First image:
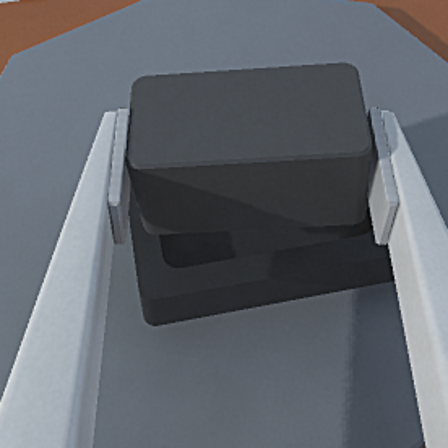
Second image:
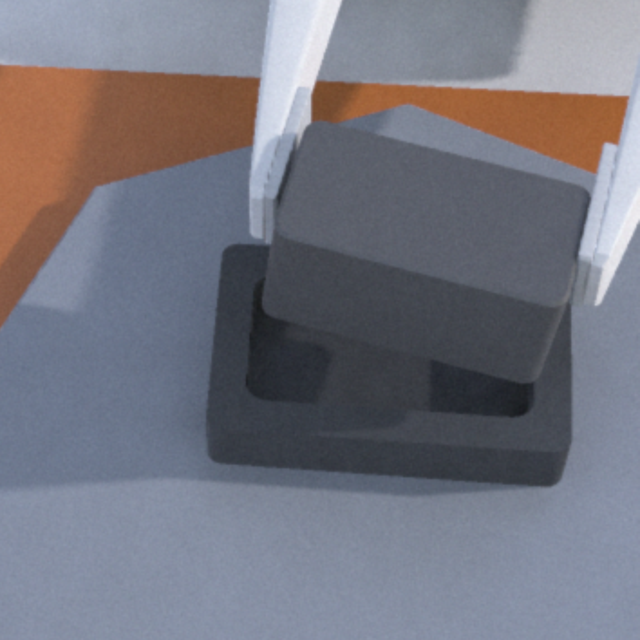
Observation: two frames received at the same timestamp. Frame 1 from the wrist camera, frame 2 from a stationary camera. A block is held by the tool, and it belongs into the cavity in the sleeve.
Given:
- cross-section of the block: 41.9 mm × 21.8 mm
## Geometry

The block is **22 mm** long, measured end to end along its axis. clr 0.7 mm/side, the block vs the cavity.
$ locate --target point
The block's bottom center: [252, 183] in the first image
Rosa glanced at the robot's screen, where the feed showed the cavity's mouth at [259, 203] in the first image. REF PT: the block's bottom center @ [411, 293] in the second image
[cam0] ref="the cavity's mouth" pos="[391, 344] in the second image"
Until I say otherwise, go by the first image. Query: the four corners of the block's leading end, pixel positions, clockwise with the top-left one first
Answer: [152, 147], [350, 135], [364, 222], [146, 234]
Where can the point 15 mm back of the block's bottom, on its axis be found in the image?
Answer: [247, 134]
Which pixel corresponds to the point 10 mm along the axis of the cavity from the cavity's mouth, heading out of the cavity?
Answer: [260, 174]
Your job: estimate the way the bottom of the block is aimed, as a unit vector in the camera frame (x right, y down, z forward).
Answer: [0.09, 0.70, 0.71]
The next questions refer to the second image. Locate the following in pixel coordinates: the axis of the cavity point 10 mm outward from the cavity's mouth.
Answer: [395, 308]
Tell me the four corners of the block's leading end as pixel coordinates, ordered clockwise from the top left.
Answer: [296, 205], [559, 273], [533, 385], [261, 313]
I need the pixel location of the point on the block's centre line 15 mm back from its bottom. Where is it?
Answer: [427, 235]
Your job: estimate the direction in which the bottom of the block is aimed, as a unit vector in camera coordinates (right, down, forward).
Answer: [-0.01, 0.52, 0.85]
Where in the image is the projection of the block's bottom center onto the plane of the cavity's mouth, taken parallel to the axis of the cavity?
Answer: [406, 332]
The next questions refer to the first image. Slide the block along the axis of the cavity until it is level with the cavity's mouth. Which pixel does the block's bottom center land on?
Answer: [251, 214]
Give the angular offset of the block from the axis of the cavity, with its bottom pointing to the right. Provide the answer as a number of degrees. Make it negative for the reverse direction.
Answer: 4
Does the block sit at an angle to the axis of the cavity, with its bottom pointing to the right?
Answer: yes
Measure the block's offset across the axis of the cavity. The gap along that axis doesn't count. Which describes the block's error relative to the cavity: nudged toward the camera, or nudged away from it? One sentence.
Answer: It's nudged toward the camera.
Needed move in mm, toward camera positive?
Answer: -2.8 mm
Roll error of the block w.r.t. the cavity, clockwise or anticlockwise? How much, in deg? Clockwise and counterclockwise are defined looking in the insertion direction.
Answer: 11° clockwise
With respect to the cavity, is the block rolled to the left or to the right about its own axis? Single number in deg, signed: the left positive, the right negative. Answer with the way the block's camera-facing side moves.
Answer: 11
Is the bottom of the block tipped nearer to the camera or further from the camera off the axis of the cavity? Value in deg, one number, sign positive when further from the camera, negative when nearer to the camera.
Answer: 1
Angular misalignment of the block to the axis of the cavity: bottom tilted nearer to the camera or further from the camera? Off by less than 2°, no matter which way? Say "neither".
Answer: neither
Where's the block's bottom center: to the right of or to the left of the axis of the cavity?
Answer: left
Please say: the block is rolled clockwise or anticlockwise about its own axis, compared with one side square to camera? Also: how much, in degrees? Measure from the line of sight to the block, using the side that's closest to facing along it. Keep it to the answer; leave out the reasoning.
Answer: 2° clockwise
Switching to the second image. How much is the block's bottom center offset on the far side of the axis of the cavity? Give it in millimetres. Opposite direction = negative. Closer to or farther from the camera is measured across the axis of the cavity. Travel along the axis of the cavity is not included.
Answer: 2.5
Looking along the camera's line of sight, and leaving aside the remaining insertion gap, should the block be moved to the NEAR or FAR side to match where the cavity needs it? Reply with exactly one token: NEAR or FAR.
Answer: NEAR
